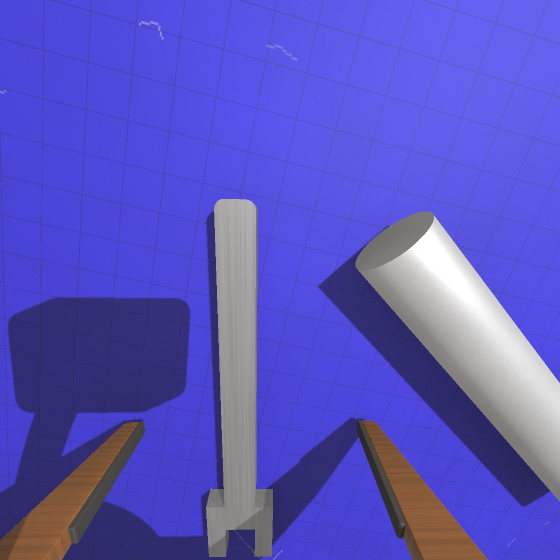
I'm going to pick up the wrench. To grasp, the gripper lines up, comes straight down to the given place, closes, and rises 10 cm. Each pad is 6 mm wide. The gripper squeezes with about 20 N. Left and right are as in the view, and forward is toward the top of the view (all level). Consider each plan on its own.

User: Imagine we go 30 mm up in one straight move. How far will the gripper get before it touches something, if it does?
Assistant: All the way

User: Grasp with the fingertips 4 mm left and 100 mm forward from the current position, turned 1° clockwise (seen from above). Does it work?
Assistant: No.

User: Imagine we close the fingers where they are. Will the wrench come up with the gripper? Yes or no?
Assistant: Yes
